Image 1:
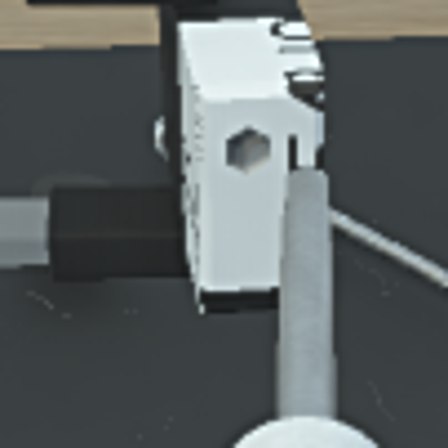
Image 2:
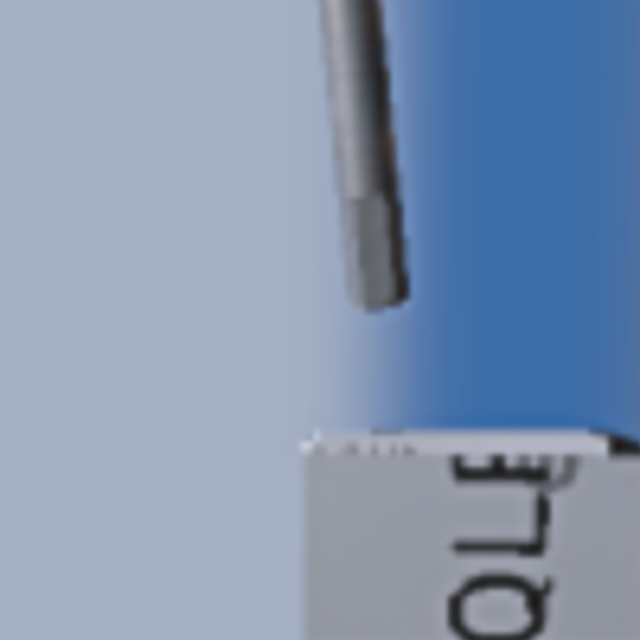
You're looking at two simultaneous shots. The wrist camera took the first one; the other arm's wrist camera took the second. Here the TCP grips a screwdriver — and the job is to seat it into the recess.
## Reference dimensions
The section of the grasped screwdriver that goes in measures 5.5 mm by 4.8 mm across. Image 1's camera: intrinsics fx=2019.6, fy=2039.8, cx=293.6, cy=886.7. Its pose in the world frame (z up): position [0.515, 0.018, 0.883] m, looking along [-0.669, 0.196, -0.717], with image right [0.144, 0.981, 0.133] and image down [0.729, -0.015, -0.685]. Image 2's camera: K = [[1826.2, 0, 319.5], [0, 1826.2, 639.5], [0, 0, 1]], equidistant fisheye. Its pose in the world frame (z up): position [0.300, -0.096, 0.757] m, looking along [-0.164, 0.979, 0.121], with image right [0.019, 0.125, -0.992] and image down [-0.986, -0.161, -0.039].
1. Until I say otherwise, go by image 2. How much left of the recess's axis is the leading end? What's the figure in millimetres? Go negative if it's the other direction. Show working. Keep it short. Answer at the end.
Leading end at (379, 305), recess at (391, 435)
Gap along the axis ≈ 11.2 mm
Pushed straight in, it lands at (379, 432)
Its miss has a component of 12.1 px left
Scale that way ≈ 11.44 px/mm
Offset = 12.1 / 11.44 = 1.1 mm
Answer: 1.1

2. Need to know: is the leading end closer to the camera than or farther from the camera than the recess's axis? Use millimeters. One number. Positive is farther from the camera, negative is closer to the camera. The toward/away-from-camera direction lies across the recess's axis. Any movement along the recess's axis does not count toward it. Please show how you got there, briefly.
Image 2: leading end at (379, 305), recess at (391, 435)
Image 1: leading end at (306, 187), recess at (248, 150)
Let g be the gap along the axis, d the offset away from image 2's camera, and s the offset to the right in image 2
s ≈ -1.1 mm
In image 2 it looks 11.5 mm out along the axis: 1.0 g + 0.05 d = 11.5
In image 1 it looks 5.3 mm across the axis (right is positive): 0.96 d - 0.28 s = 5.3
Solving: g = 11.2 mm, d = 5.2 mm
Answer: 5.2

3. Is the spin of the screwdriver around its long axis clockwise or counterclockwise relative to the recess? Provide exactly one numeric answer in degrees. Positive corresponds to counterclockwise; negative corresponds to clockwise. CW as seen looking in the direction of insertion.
-3

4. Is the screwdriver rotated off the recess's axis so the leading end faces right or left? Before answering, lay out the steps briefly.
Leading end at (379, 305)
20 mm back along its center line: (358, 81)
If it were straight, that would be at (379, 82)
The difference has a component of 21.4 px left
At about 11.42 px/mm, that's 21.4 / 11.42 = 1.9 mm
Its back end leans asin(1.9 / 20) = 5° that way, so its leading end points right
Answer: right

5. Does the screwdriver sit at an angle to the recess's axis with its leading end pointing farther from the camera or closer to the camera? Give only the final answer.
farther

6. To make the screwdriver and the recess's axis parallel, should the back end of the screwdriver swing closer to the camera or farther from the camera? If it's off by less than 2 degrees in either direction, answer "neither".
farther
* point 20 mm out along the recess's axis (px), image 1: (272, 235)
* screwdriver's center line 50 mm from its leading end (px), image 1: (305, 392)
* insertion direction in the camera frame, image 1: [-0.15, -0.72, 0.68]
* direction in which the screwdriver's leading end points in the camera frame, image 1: [0.01, -0.65, 0.76]
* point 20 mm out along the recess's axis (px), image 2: (392, 203)
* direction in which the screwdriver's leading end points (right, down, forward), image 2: [0.10, 0.95, 0.31]
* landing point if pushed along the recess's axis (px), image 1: (292, 140)

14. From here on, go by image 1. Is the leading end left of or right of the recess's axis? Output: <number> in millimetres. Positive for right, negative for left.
5.2

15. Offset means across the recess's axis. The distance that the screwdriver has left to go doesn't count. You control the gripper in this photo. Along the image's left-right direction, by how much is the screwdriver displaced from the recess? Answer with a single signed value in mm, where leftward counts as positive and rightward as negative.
-5.2 mm

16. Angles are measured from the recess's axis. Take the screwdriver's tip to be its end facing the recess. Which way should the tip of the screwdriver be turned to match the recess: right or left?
Left

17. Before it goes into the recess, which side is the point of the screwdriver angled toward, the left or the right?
It's angled toward the right.
